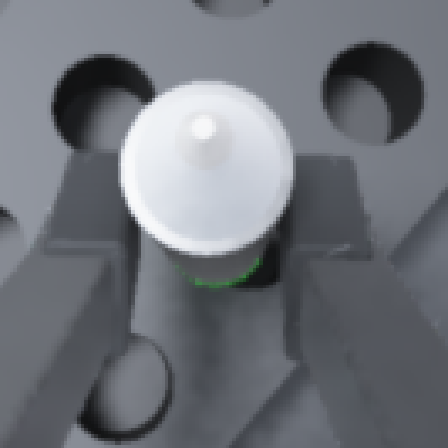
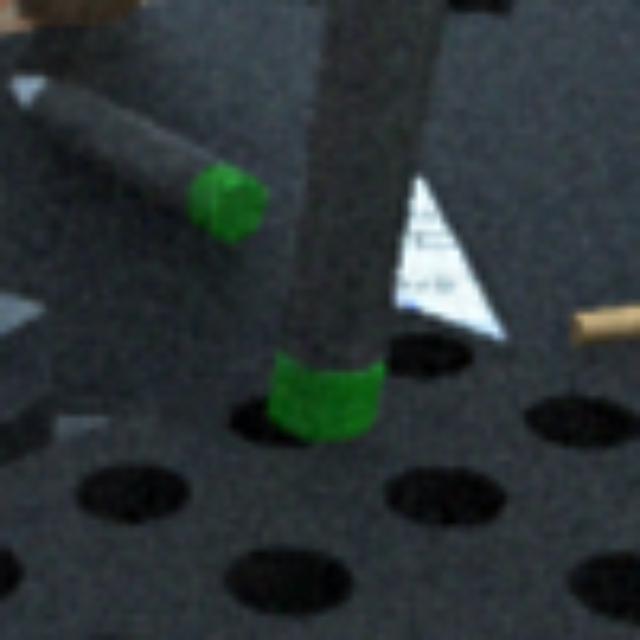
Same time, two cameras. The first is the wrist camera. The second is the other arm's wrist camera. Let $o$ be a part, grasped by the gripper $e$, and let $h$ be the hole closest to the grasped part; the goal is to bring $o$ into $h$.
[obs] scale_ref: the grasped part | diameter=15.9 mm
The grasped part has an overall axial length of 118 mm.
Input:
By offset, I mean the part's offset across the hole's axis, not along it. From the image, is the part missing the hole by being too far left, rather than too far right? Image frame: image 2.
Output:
No
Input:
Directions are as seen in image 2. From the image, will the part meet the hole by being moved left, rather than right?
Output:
Yes
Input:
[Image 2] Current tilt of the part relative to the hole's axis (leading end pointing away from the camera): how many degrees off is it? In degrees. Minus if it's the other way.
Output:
0
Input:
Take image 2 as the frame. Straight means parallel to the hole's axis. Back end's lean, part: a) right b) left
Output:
a
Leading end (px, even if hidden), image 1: (215, 235)
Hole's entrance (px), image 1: (249, 236)
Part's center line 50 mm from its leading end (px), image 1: (212, 207)
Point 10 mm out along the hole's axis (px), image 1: (255, 231)
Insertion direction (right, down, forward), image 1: [-0.08, 0.17, 0.98]
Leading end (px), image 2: (320, 417)
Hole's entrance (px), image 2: (283, 420)
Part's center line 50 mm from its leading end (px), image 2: (372, 88)
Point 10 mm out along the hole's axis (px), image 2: (286, 360)
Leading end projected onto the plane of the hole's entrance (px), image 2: (320, 421)
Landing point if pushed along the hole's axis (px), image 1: (214, 235)
